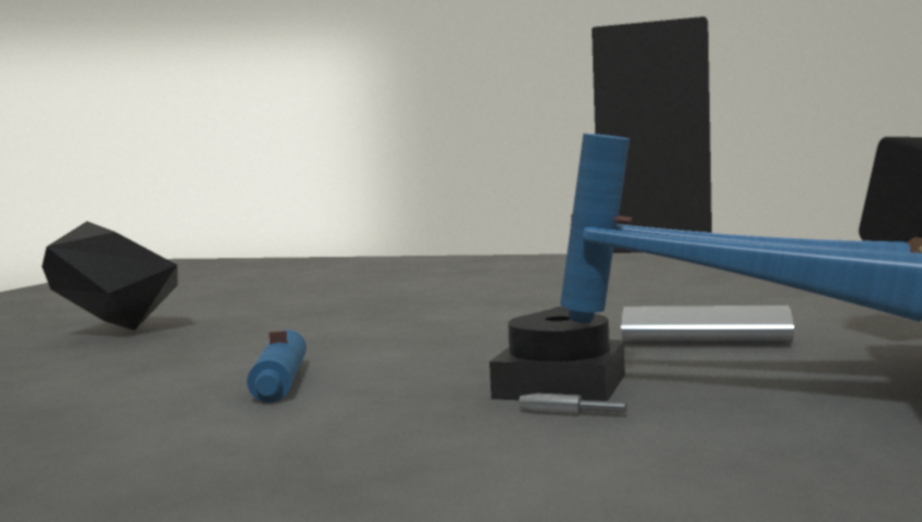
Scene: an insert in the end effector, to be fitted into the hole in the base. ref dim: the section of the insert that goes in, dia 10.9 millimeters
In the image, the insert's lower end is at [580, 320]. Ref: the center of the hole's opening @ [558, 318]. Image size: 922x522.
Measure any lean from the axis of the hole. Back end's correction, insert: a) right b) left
b
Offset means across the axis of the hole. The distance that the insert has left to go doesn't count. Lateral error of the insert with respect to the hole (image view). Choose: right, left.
Right
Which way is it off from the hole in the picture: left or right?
Right
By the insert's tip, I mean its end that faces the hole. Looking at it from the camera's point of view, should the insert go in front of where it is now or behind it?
behind
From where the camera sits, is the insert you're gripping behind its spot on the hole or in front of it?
In front
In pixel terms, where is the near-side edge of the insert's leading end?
[580, 323]
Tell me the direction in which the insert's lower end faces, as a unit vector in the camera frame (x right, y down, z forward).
[-0.11, 0.97, 0.20]
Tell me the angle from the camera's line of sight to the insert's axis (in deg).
76
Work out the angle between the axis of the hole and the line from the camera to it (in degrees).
79
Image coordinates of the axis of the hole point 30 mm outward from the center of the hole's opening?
[555, 249]
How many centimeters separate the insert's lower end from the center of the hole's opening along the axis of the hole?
0.18 cm
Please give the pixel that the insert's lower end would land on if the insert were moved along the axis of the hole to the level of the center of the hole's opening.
[580, 324]
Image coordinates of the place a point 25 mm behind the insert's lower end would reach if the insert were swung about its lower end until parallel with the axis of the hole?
[578, 260]
